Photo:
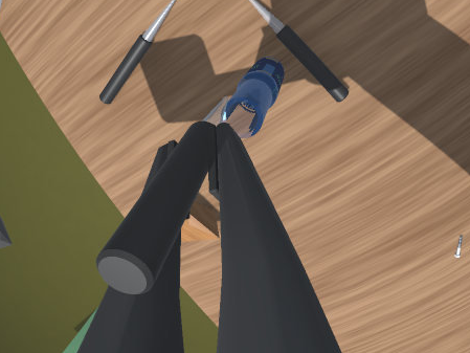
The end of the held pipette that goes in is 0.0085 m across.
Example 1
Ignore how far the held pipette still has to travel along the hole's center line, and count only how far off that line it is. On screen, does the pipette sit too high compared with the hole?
Yes
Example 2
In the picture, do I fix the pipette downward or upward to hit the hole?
Fix it downward in the picture.
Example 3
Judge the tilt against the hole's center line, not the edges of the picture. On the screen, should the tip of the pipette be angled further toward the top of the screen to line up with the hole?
No
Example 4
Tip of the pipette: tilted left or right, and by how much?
Left by 1.9°
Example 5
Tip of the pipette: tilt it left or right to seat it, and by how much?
Right by 1.9°
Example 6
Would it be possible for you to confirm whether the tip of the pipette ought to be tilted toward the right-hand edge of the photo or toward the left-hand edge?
It ought to be tilted toward the right-hand edge.
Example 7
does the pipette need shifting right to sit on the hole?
yes
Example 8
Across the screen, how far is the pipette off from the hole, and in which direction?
5.7 mm to the left
